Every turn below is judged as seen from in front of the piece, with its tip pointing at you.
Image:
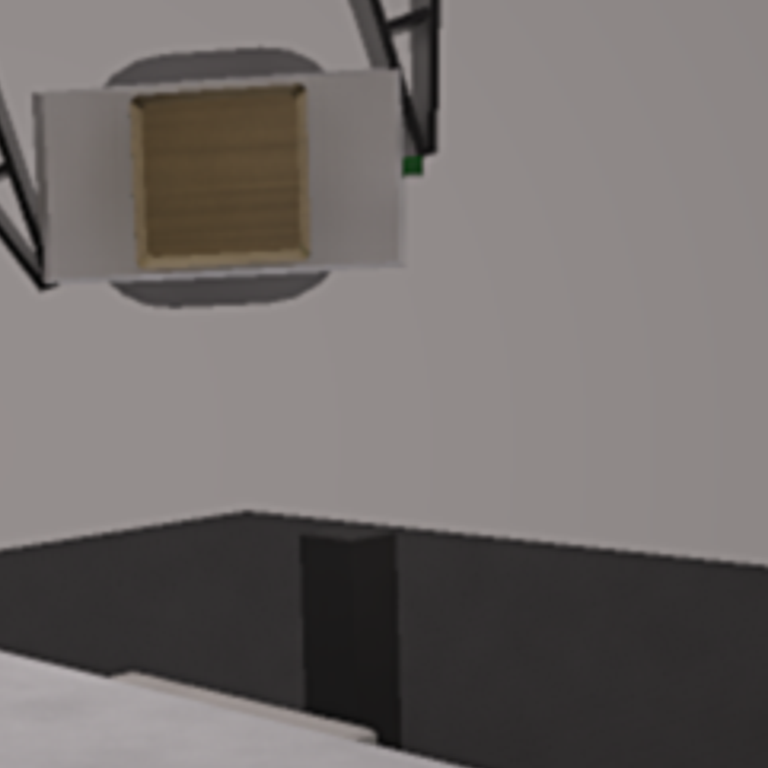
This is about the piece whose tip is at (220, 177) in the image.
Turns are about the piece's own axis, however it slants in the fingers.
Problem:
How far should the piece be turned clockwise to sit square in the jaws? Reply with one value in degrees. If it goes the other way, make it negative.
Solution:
-16
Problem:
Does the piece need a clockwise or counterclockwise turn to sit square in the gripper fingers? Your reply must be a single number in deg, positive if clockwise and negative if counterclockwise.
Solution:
-16
